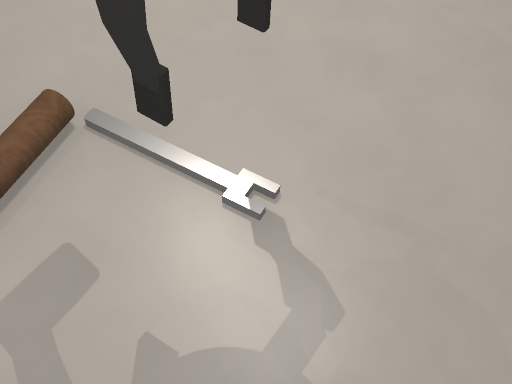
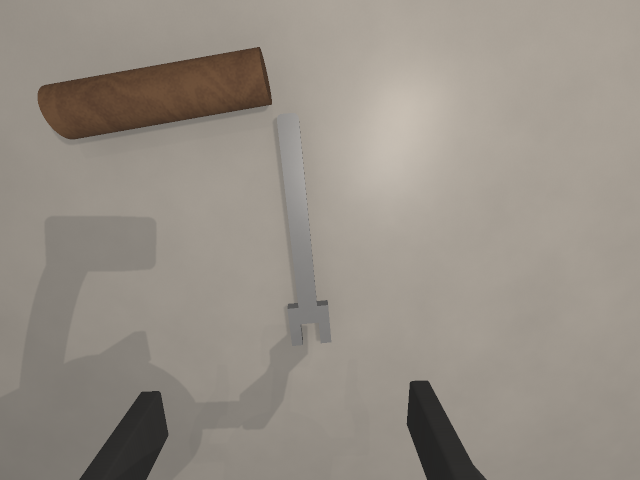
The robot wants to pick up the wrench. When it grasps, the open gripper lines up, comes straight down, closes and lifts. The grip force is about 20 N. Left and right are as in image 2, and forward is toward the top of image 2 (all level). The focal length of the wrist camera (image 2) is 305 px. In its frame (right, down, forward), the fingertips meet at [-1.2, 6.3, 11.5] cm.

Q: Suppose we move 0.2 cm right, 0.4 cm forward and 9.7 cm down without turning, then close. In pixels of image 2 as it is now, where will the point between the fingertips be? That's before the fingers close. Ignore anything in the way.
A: [300, 289]

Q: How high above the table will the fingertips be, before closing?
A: 1.9 cm

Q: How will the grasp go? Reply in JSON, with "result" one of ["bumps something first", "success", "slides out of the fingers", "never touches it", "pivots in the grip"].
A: {"result": "never touches it"}

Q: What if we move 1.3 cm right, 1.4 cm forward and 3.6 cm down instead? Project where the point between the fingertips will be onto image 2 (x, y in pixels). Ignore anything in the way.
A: [318, 324]

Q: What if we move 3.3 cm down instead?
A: [292, 353]

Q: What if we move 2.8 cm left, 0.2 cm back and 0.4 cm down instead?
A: [215, 406]

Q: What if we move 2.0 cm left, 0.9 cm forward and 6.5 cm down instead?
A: [259, 305]

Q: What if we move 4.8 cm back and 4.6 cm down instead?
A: [295, 412]

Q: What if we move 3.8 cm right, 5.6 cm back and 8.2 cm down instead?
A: [352, 377]

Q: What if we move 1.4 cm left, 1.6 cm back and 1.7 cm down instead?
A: [258, 409]
